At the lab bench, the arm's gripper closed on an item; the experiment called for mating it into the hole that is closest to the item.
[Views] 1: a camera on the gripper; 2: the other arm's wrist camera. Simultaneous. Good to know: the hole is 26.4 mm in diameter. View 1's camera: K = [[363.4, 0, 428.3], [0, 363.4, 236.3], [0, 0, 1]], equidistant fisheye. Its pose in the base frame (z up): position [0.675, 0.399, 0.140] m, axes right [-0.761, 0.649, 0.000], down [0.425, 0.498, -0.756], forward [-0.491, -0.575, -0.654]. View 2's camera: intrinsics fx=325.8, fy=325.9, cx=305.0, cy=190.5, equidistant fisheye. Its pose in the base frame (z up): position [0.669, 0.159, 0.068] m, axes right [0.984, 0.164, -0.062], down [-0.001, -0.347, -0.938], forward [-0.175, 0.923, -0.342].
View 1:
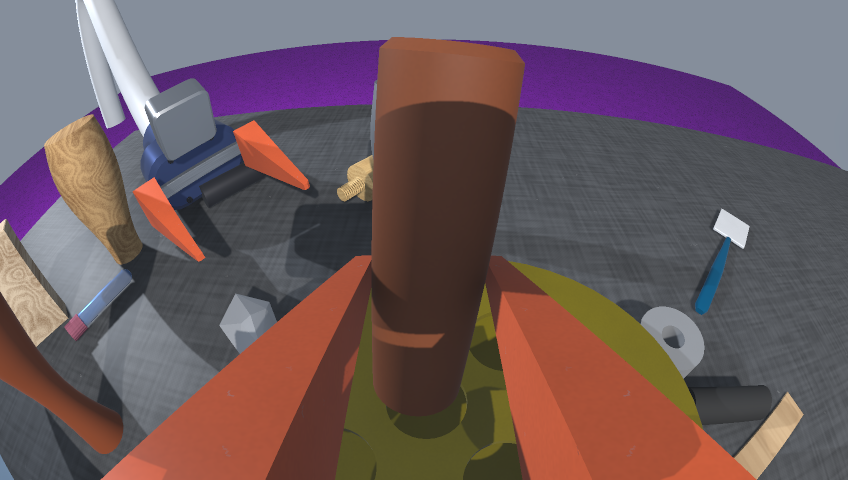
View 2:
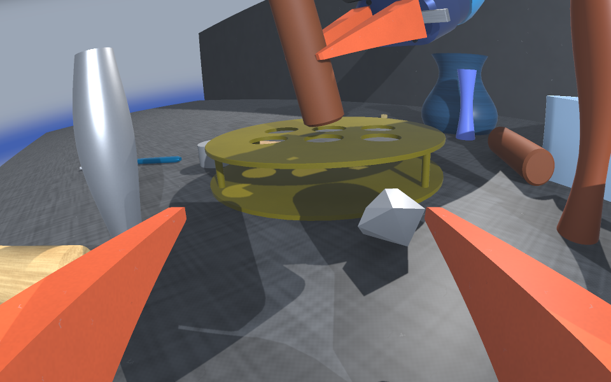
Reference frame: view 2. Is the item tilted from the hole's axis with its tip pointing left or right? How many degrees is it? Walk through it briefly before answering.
Tip at [324, 121]
50 mm back along its center line: [303, 43]
If it were straight, that would be at [320, 41]
The difference has a component of 16.6 px left
At about 1.67 px/mm, that's 16.6 / 1.67 = 9.9 mm
Its top leans asin(9.9 / 50) = 11° that way, so its tip points right
Answer: 11° right
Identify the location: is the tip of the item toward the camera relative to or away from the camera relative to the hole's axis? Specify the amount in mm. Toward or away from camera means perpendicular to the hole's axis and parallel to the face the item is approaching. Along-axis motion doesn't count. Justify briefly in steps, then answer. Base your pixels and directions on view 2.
View 2: tip at [324, 121], hole at [323, 138]
View 1: tip at [416, 384], hole at [426, 401]
Let g be the gap along the axis, d the offset away from view 2's camera, and s the offset to the right in view 2
s ≈ 1.3 mm
In view 2 it looks 10.3 mm out along the axis: 0.98 g + 0.19 d = 10.3
In view 1 it looks -3.0 mm across the axis (right is positive): 0.72 d - 0.69 s = -3.0
Solving: g = 11.1 mm, d = -2.9 mm
Answer: 2.9 mm toward
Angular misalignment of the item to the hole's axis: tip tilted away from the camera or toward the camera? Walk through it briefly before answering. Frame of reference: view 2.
If it were straight, the item would be seen about 82° from end-on
It's seen about 79° from end-on
Its top leans 82 - 79 = 3° toward the camera, so its tip points away from the camera
Answer: Away
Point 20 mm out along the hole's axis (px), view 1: [426, 373]
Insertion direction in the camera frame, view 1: [0.00, 0.76, 0.65]
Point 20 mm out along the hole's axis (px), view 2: [321, 106]
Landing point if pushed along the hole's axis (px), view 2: [325, 138]
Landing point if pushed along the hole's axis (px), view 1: [417, 398]
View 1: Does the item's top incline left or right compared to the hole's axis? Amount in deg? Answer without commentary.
6° right
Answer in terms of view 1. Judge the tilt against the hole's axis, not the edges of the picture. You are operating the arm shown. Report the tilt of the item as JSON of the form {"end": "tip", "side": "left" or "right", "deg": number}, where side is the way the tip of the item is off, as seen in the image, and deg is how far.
{"end": "tip", "side": "left", "deg": 6}
